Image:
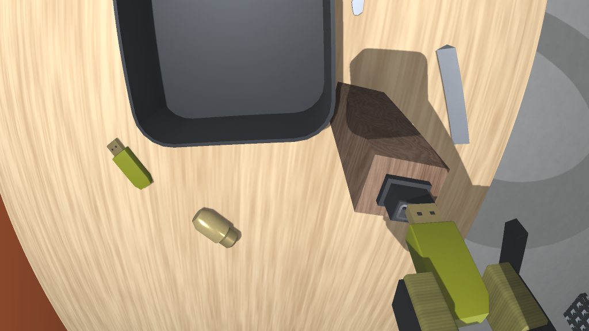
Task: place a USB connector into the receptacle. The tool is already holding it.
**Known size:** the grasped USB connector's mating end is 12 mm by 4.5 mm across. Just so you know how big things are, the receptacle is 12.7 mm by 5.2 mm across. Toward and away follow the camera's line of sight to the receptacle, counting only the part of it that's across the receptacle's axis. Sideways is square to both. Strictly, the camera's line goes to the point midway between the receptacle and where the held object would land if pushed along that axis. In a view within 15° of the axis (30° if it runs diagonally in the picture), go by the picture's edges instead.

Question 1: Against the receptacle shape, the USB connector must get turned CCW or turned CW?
CW
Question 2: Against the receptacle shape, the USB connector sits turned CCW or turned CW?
CCW
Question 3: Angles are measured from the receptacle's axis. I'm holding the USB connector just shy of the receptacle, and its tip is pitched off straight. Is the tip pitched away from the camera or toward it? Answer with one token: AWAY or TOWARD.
TOWARD
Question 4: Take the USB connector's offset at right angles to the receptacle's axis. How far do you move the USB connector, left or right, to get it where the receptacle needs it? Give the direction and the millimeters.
3.2 mm left
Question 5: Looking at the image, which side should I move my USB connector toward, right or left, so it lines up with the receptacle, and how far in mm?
Left, 3.2 mm
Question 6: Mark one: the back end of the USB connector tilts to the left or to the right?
left
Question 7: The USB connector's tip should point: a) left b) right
a
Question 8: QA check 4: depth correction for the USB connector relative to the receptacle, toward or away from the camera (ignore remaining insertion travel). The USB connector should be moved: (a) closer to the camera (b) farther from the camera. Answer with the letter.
b
